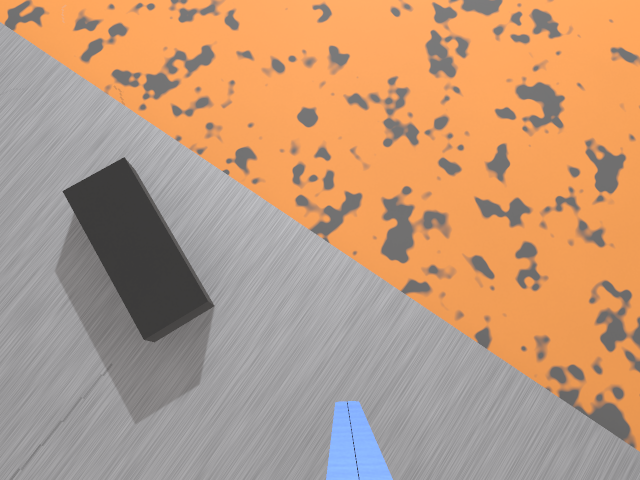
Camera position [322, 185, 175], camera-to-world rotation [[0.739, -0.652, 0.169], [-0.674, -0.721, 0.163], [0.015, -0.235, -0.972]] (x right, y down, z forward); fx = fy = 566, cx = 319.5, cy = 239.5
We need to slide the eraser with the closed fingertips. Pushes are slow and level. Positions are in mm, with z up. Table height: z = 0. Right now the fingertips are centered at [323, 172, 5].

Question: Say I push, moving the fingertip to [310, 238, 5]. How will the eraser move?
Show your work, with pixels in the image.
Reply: The push goes from [346, 409] to [166, 272].
In the image, it goes mostly left.
The center of mass is at [139, 249].
The push's line passes through the center of mass.
Pushing left, through the center of mass, slides it with almost no turn.
Answer: It slides along with almost no turn.

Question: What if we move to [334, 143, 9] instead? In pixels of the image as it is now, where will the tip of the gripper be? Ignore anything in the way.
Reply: [447, 463]

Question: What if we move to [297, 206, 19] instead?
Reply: [189, 381]

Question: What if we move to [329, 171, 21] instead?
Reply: [368, 401]
